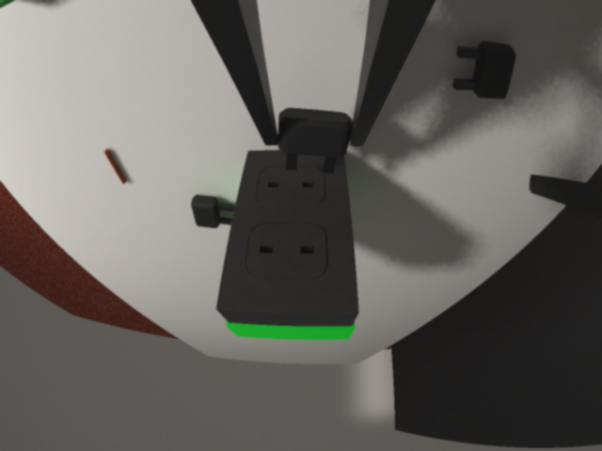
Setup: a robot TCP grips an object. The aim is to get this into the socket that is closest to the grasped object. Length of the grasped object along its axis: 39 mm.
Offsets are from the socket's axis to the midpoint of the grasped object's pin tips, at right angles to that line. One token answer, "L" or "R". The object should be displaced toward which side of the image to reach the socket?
L
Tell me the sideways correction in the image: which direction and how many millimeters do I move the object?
Left, 12 mm
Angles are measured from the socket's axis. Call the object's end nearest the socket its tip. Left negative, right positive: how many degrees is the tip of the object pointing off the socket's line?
-5°
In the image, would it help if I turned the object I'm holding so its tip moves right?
Yes
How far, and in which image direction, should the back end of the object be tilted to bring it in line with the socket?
5° to the left
